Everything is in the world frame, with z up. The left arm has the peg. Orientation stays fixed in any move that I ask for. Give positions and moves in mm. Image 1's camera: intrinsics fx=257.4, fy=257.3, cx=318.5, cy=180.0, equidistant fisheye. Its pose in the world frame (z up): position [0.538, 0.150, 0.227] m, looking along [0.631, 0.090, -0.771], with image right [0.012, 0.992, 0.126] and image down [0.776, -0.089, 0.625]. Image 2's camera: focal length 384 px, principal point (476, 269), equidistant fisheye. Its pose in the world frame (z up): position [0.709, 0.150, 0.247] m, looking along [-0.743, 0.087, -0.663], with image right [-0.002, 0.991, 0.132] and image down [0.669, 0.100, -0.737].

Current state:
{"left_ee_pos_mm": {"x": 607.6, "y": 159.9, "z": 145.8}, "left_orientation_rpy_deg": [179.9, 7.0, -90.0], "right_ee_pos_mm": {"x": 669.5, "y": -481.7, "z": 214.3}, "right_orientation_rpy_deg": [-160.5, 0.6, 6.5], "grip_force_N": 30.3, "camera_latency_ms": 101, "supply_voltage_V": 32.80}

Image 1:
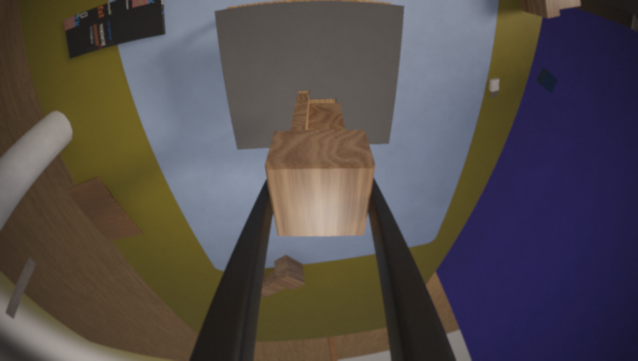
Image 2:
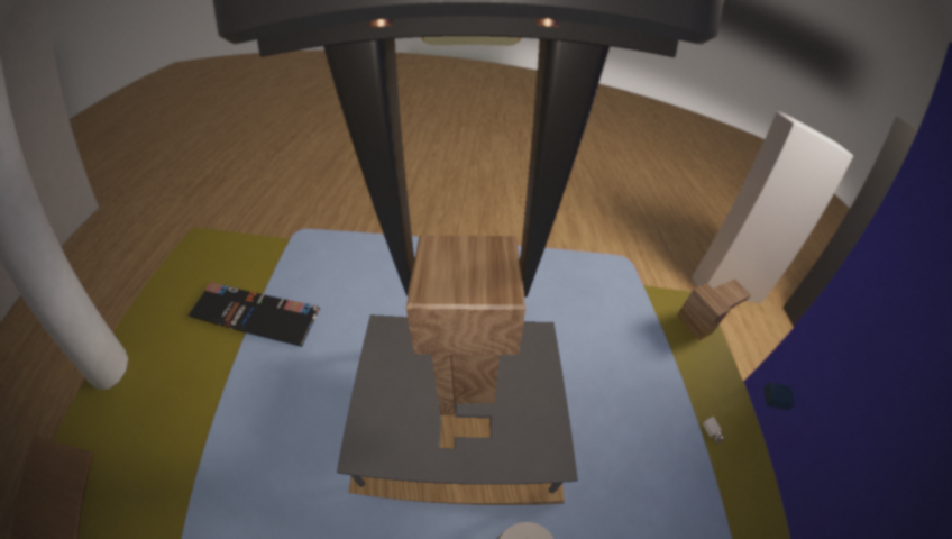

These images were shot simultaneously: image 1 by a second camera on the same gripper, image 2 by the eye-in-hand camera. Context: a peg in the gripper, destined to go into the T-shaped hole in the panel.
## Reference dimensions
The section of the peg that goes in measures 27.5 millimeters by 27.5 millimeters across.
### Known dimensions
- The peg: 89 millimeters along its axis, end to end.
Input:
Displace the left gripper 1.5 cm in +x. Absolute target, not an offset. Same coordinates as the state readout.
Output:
{"x": 622.6, "y": 159.9, "z": 145.8}

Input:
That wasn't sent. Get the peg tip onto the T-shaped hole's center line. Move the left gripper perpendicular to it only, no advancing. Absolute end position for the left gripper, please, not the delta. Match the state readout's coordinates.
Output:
{"x": 615.3, "y": 159.7, "z": 145.8}
